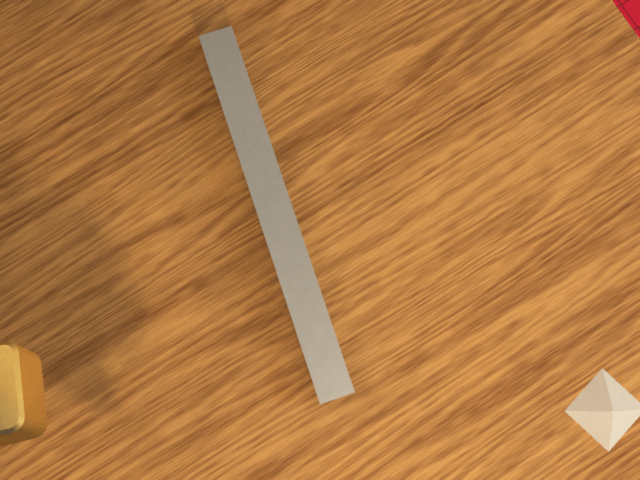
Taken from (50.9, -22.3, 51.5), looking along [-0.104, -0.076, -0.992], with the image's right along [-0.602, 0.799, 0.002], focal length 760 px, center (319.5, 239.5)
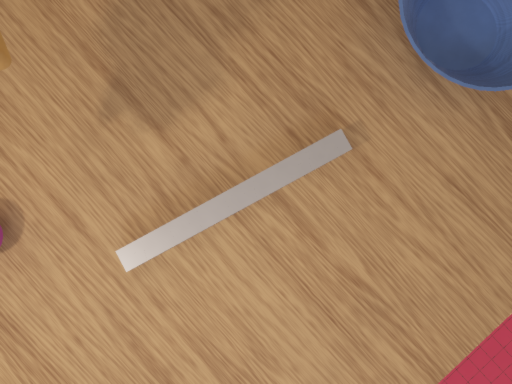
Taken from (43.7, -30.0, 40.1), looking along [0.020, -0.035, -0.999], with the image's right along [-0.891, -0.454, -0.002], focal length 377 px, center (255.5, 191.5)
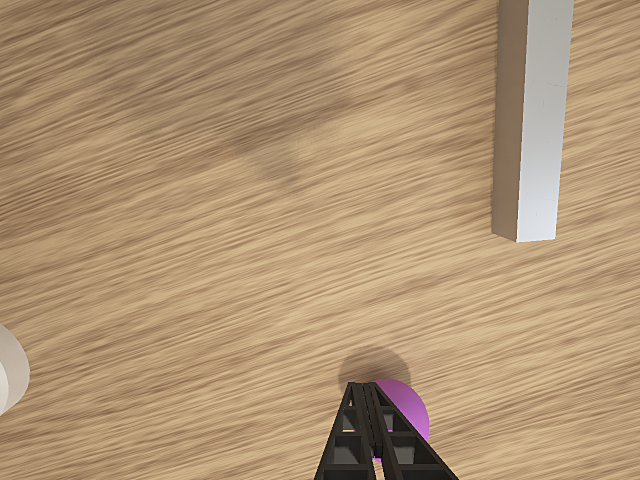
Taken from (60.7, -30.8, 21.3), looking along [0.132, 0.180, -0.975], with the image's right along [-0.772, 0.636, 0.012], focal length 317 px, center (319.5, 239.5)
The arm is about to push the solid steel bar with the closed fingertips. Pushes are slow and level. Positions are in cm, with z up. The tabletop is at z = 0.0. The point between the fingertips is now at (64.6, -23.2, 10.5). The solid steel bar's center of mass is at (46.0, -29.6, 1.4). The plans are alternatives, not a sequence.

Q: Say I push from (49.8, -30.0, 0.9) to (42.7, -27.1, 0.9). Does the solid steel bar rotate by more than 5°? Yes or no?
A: Yes

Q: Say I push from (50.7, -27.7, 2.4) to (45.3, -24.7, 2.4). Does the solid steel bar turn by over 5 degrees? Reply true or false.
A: true

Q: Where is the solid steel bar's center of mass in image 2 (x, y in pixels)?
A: (235, 200)

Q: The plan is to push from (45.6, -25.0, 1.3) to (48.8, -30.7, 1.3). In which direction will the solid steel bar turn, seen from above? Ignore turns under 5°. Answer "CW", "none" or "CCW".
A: CW

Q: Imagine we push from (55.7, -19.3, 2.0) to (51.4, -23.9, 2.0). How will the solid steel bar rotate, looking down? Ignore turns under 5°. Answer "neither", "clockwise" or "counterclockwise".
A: neither

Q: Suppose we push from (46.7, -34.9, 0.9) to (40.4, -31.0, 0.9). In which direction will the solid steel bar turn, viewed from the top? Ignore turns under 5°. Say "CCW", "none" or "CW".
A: CW

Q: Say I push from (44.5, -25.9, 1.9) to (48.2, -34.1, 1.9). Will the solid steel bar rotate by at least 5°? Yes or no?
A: Yes

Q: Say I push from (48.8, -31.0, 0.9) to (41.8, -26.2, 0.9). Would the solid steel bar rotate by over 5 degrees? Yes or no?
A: Yes
